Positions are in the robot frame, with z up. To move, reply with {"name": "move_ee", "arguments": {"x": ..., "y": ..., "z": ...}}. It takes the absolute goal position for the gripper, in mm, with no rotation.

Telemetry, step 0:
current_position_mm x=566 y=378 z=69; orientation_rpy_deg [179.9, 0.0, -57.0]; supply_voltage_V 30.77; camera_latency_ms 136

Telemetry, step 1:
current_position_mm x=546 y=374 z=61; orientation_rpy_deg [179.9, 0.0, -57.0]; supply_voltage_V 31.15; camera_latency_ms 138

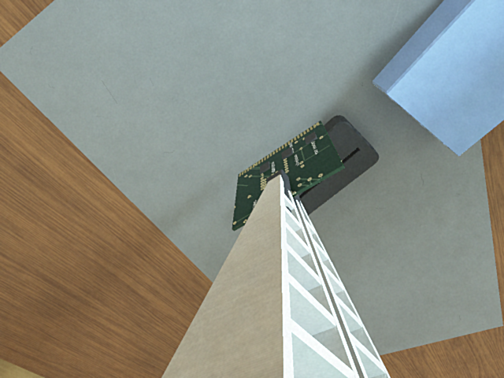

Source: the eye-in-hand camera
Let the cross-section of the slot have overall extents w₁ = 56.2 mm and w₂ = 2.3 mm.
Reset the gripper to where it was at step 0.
{"name": "move_ee", "arguments": {"x": 566, "y": 378, "z": 69}}
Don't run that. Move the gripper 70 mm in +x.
{"name": "move_ee", "arguments": {"x": 616, "y": 374, "z": 61}}
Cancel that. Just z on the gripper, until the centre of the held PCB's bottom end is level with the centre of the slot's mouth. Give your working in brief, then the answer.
Now at x=546 y=374 z=61
Move by x=0 y=0 z=-14
x: 546 + 0 = 546
y: 374 + 0 = 374
z: 61 - 14 = 47
Answer: {"name": "move_ee", "arguments": {"x": 546, "y": 374, "z": 47}}
